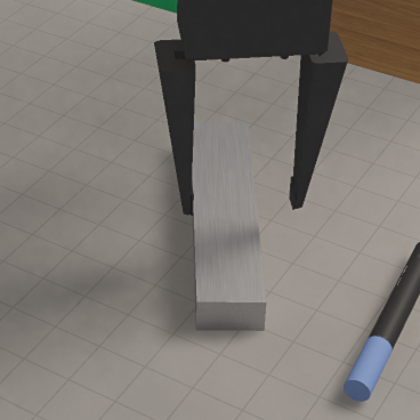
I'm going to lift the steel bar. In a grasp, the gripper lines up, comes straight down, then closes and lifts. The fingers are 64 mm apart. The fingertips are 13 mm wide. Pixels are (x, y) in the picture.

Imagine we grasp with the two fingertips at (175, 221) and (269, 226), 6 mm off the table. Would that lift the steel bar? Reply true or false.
true
